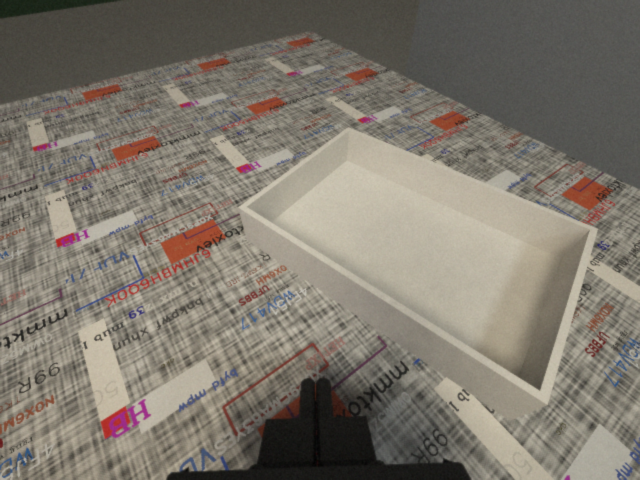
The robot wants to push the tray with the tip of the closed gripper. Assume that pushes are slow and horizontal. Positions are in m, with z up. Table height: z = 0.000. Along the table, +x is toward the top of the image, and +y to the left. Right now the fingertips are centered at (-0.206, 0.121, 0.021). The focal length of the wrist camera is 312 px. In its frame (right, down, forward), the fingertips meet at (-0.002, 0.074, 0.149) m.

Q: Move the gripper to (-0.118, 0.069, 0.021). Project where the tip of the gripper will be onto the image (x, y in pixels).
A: (394, 250)

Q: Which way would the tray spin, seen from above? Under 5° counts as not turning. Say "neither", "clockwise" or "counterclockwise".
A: neither

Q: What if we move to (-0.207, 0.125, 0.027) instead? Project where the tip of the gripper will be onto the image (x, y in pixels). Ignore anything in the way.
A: (305, 393)

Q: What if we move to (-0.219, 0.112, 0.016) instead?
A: (333, 429)
